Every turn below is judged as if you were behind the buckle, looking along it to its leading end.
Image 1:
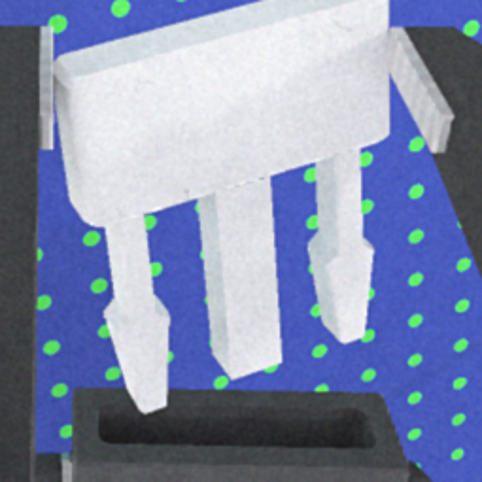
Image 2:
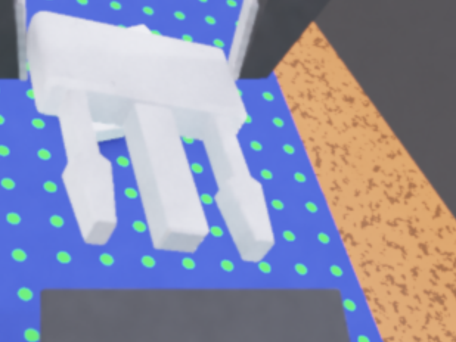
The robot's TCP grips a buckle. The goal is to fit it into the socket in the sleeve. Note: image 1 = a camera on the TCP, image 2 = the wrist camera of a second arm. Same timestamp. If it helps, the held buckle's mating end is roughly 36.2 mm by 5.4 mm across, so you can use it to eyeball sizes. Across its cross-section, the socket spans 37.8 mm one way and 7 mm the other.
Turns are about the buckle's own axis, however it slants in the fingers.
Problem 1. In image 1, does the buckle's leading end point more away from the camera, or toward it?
Away
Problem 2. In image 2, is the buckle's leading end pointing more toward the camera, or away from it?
Toward
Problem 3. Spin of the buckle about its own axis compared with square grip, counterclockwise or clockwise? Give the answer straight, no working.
Counterclockwise
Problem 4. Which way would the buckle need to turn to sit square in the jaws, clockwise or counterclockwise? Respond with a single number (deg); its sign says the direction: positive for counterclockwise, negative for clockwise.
-19
